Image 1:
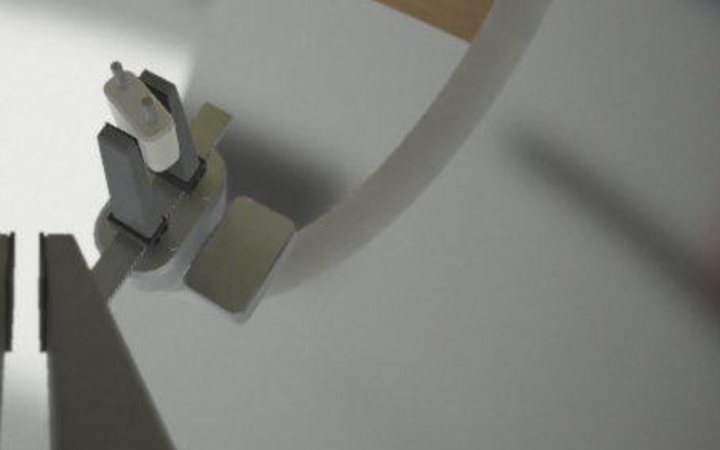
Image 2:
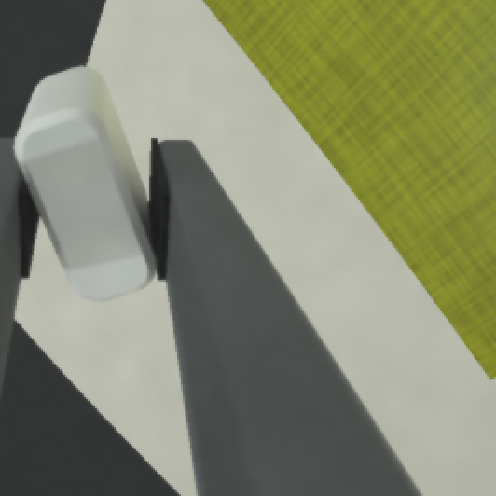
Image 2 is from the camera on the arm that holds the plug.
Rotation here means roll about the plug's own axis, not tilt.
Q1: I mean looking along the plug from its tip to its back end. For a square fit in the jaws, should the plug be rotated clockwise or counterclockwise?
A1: Counterclockwise
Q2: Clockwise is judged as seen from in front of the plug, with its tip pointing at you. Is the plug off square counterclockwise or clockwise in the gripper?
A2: Clockwise
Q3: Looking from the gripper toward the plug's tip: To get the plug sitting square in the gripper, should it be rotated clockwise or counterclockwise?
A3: Clockwise
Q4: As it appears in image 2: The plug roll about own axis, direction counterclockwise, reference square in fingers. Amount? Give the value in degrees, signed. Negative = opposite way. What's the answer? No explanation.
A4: 21
